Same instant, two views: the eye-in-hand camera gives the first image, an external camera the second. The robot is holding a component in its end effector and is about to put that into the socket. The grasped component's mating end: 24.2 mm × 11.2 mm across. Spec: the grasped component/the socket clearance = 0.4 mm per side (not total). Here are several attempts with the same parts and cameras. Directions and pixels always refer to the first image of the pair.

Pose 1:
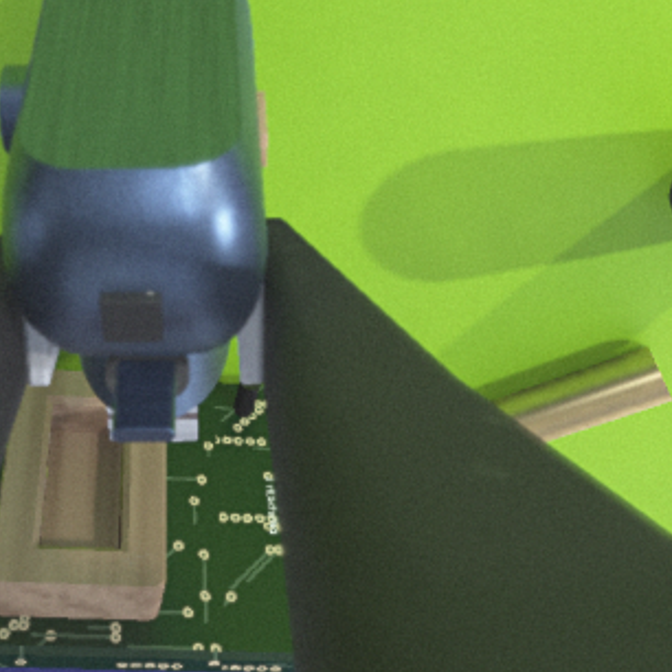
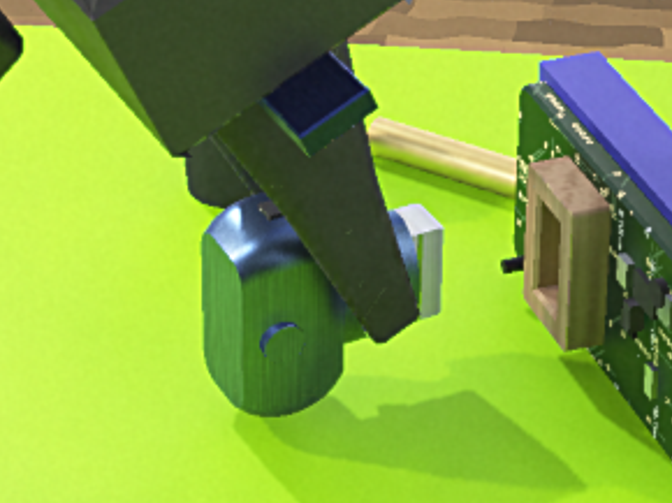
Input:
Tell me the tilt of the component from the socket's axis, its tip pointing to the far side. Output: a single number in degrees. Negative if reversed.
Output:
0
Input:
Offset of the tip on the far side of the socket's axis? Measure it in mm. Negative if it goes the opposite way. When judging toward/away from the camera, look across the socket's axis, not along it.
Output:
0.7
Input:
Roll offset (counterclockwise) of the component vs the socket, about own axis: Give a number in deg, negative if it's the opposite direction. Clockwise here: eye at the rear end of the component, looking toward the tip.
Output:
-2

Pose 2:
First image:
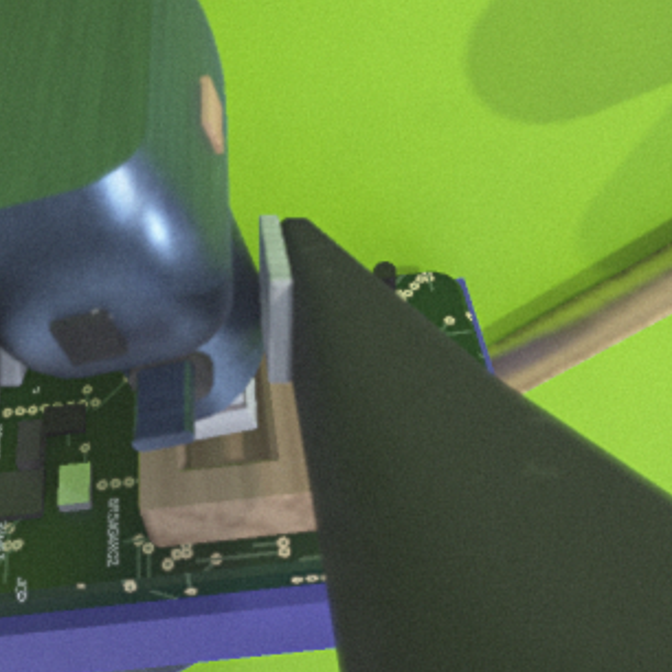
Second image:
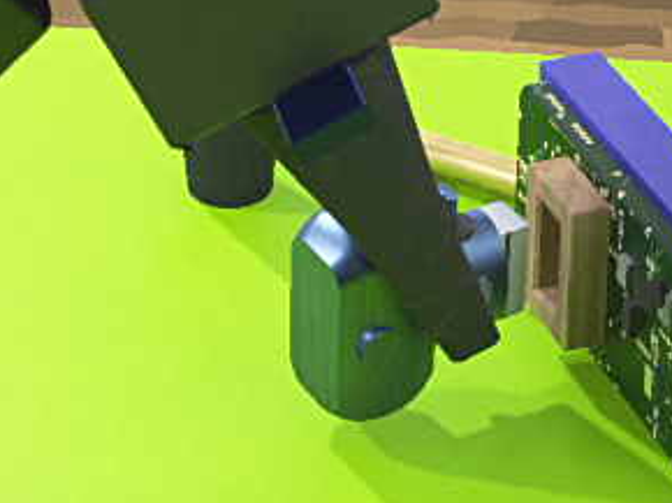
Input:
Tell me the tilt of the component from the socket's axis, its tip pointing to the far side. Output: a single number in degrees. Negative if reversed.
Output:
-2
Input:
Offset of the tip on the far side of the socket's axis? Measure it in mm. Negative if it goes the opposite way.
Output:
-2.3
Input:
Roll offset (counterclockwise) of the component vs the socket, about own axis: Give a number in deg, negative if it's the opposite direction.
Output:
-3

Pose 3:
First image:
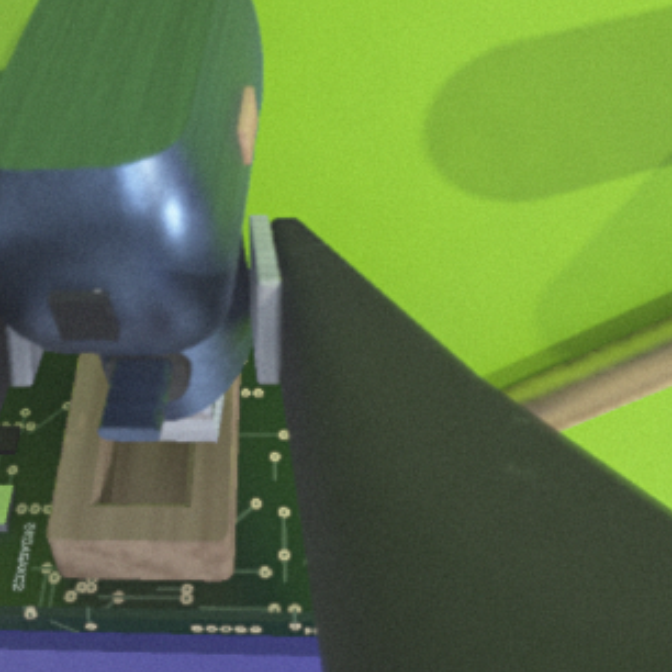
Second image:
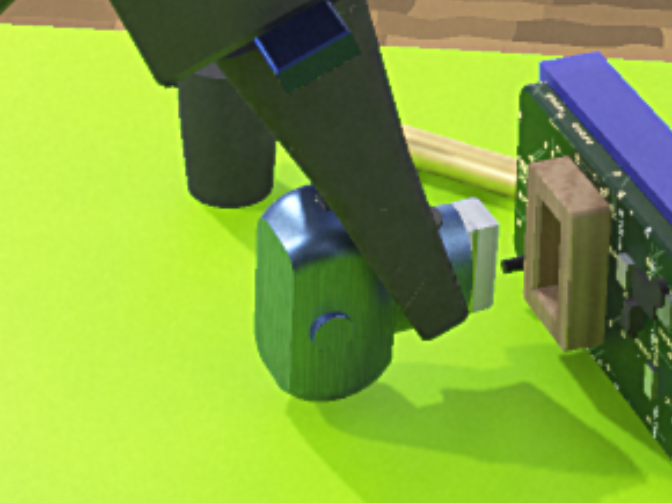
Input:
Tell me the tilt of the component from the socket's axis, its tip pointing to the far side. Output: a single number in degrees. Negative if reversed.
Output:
-1
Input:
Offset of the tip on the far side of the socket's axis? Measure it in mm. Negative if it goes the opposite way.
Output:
-1.1
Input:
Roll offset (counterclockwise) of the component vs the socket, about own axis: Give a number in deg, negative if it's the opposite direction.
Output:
-5

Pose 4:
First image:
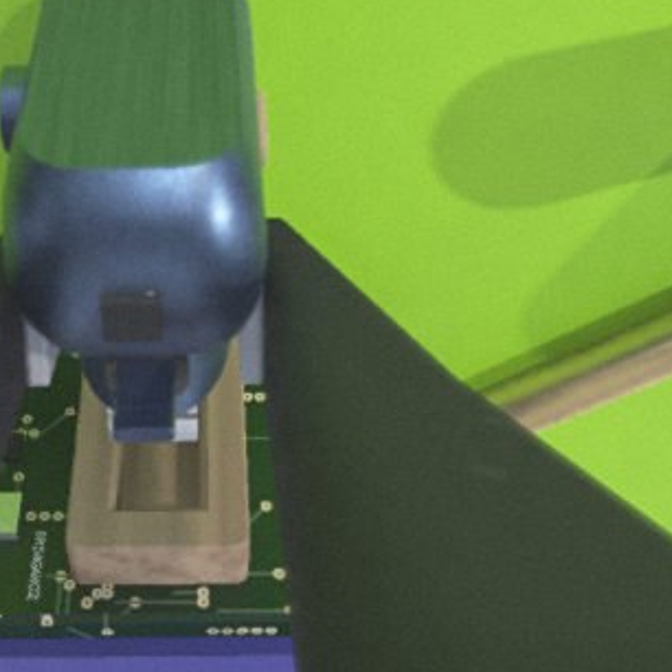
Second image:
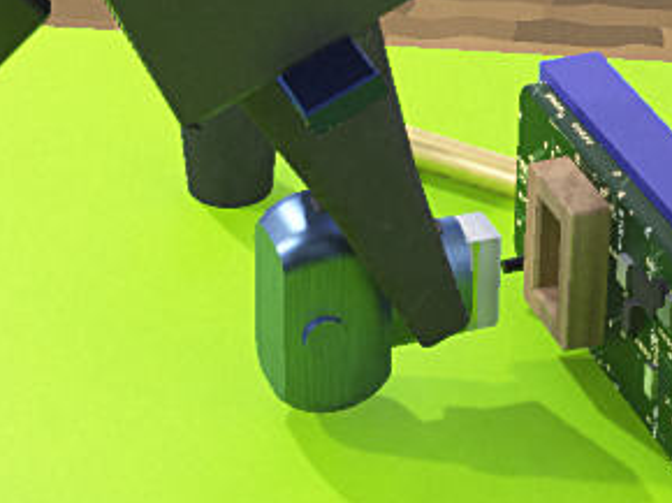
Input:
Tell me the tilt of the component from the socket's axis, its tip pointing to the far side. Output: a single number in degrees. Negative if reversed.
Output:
0
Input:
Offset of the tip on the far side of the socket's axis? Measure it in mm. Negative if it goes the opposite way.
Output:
0.0
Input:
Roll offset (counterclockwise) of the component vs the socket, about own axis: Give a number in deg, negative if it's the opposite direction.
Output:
0

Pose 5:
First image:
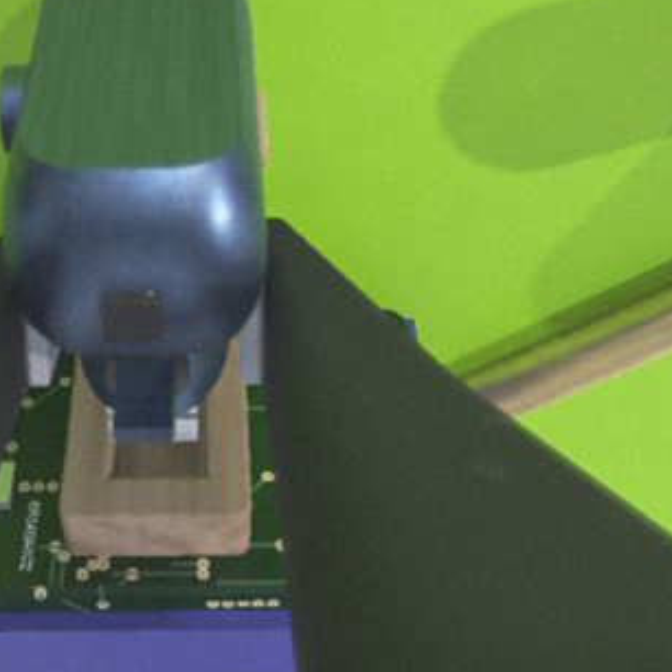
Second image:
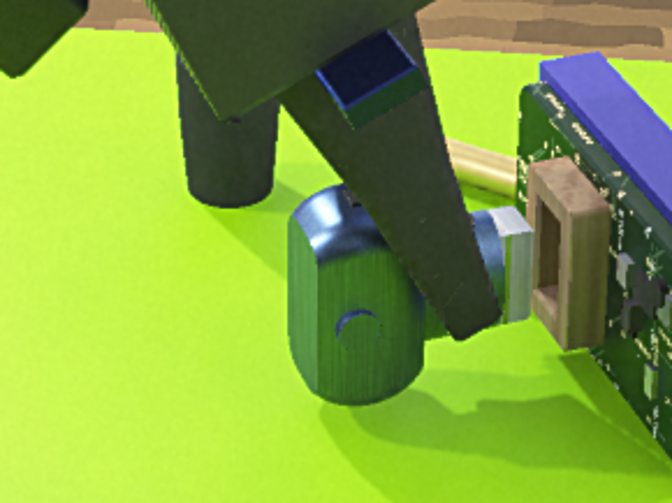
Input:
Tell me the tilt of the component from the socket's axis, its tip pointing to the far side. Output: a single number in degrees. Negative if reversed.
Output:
0
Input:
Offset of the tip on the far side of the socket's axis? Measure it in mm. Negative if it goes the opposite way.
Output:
0.0
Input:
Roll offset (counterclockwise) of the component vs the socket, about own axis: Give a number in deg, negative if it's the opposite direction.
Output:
0

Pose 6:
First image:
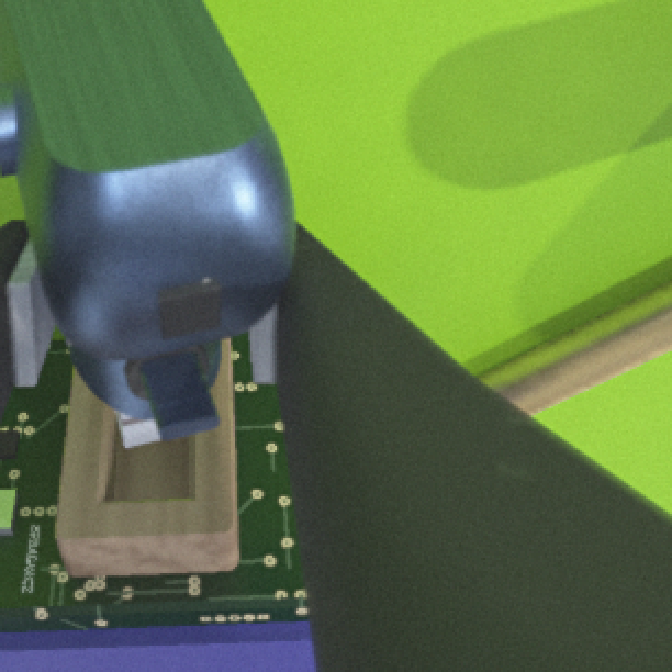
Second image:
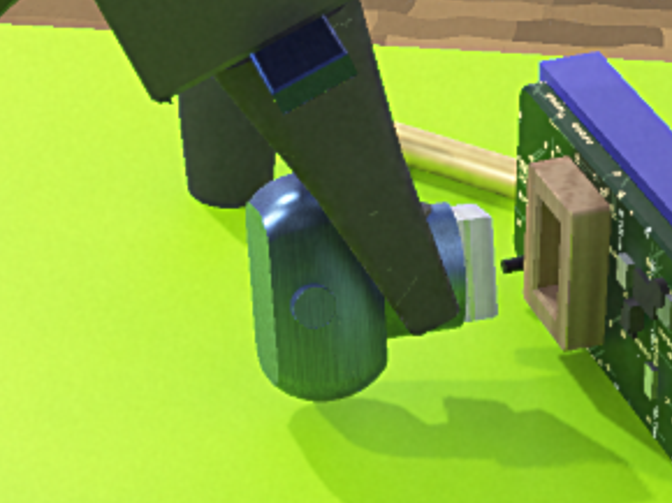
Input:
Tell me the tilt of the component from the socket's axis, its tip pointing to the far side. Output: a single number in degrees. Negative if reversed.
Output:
1
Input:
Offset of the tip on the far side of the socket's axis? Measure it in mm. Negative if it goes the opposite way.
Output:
-1.9
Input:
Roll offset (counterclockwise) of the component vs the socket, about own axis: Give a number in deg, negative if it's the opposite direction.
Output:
16
